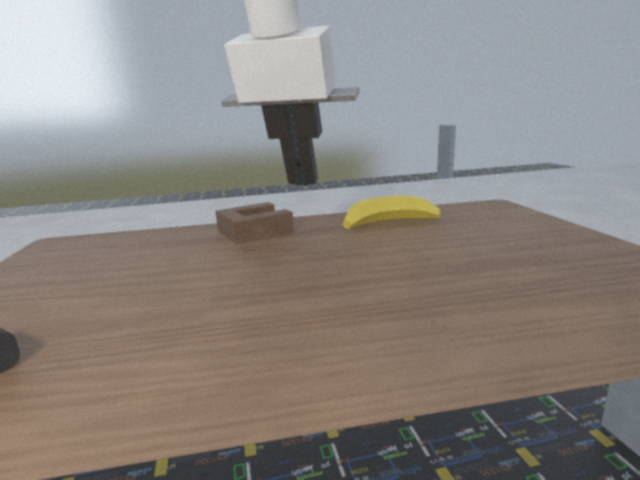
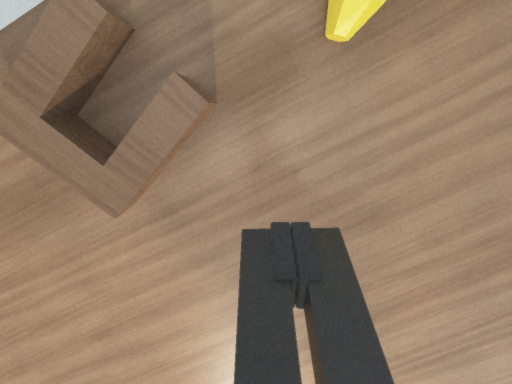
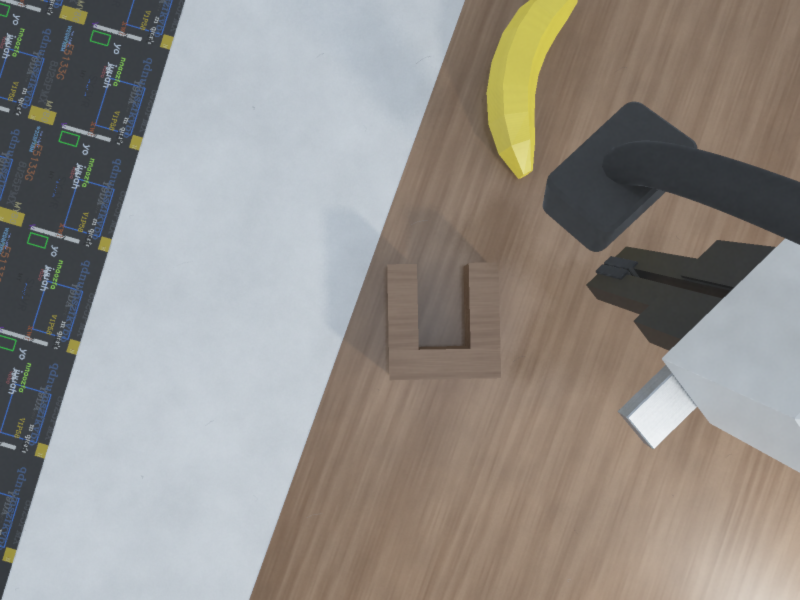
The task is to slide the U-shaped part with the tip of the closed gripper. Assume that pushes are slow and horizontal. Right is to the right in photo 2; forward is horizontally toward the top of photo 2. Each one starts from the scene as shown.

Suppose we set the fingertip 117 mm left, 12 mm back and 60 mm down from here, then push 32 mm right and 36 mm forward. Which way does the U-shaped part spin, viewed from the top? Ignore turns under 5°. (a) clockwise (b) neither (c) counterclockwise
c

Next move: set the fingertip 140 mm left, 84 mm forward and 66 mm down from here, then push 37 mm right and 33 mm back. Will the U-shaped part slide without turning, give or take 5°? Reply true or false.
true

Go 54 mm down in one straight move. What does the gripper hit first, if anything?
Nothing

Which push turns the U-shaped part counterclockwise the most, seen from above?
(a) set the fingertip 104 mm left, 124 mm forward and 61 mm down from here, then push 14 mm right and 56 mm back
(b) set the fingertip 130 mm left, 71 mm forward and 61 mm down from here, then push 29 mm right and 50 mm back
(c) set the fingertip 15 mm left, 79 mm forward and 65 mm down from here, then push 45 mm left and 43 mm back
(b)
